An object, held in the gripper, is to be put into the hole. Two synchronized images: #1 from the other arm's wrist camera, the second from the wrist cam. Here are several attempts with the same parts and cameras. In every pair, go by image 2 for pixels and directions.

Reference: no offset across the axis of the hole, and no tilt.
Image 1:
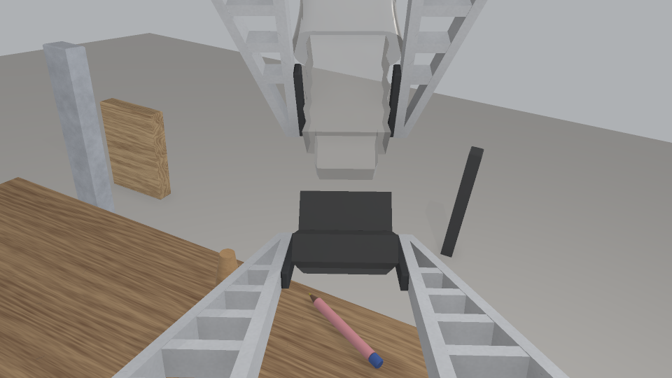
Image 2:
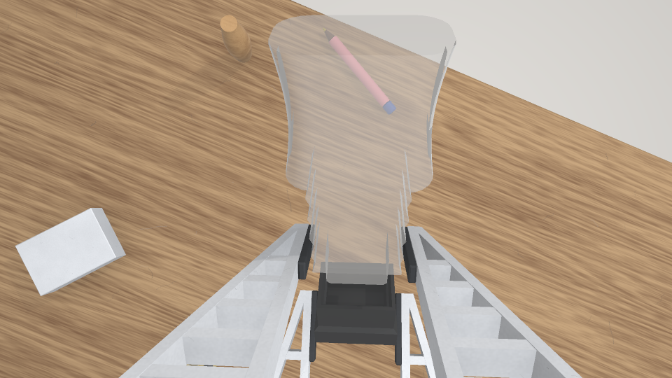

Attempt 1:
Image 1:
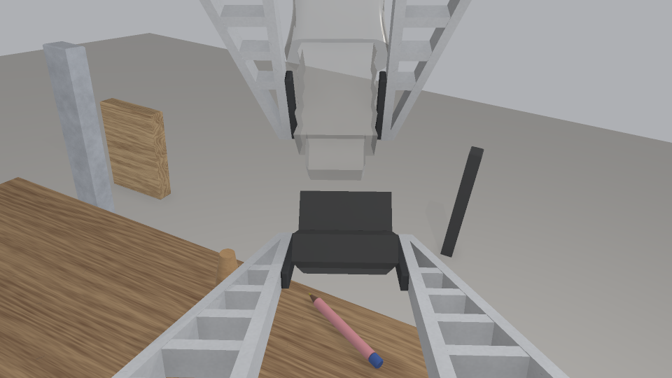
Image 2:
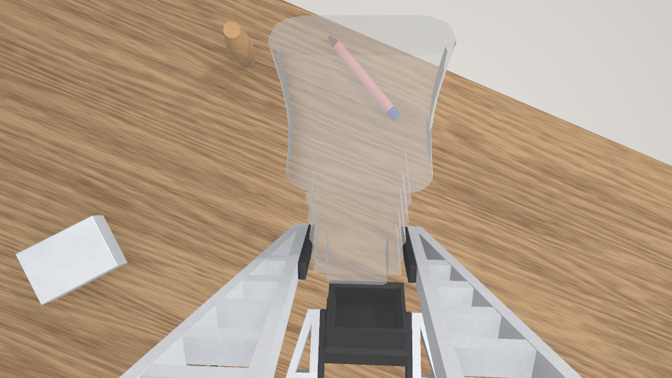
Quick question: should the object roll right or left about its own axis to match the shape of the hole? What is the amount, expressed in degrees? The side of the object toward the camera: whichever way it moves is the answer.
0°
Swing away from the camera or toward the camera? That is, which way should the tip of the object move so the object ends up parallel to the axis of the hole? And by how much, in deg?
0°
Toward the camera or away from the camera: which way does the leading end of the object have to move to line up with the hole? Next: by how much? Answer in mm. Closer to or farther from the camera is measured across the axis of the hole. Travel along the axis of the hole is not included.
Toward, 7 mm
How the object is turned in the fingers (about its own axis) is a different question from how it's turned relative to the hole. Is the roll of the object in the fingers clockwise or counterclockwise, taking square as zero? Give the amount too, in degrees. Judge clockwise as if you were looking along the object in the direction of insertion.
0°
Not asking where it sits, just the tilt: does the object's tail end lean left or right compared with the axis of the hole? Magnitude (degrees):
0°

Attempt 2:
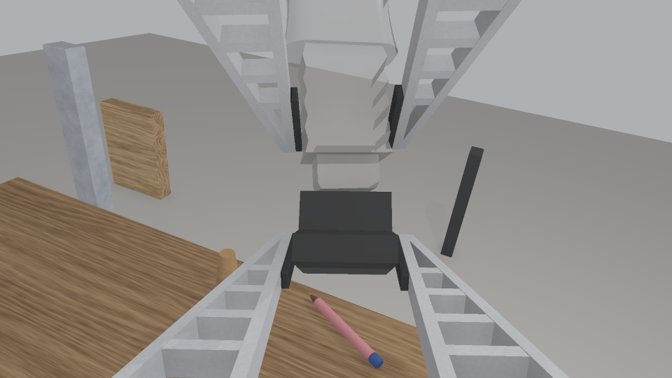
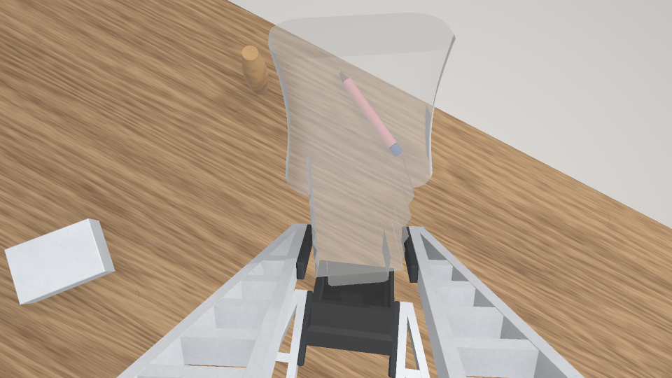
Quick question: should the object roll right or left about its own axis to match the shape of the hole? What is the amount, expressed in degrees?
Left, 11°
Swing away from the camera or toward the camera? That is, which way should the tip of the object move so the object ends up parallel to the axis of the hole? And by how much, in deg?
Toward, 9°
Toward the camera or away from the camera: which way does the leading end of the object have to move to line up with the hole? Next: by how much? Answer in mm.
Toward, 3 mm
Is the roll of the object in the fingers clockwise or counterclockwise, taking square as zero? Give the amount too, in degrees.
Counterclockwise, 8°
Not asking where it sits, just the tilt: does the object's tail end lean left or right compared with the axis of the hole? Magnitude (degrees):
Left, 3°

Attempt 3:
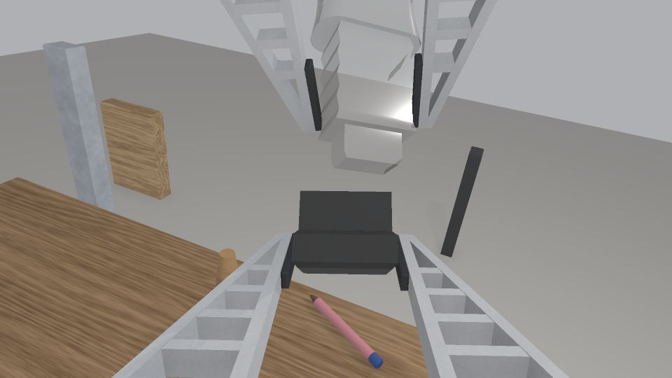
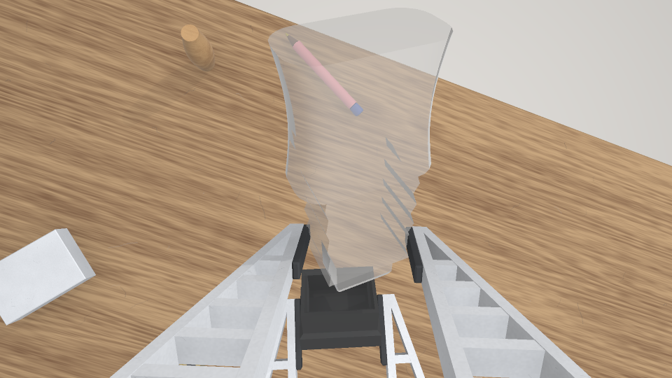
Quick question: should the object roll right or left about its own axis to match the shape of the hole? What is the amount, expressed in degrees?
Left, 21°
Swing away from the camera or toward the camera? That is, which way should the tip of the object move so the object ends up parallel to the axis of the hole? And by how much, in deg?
0°
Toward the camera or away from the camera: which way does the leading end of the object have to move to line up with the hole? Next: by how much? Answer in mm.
0 mm
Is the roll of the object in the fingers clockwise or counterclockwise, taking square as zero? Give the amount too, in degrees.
Counterclockwise, 26°
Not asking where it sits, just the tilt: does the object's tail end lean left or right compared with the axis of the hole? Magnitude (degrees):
0°

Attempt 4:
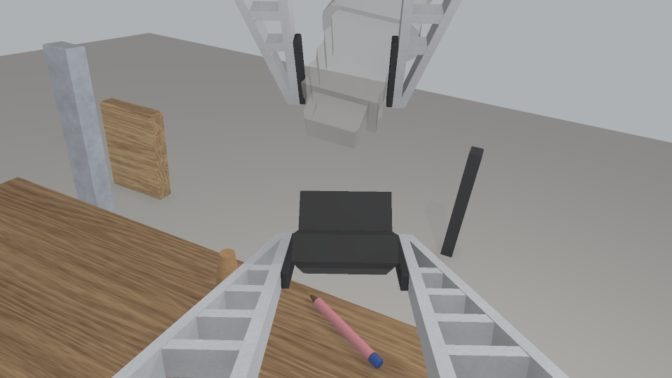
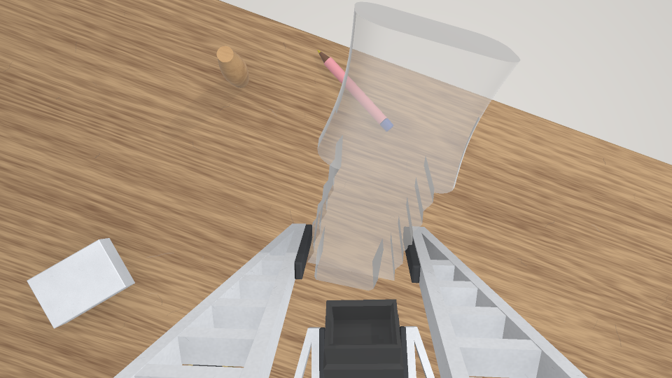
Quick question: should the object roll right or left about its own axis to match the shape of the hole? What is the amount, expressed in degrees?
Right, 2°
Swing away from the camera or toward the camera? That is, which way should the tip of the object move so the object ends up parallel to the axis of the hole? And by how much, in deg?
Away, 6°
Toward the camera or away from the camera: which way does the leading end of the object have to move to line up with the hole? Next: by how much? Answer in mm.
Toward, 5 mm
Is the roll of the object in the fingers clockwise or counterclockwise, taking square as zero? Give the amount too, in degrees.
Counterclockwise, 1°
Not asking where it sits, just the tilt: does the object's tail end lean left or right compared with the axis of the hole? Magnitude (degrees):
Right, 18°
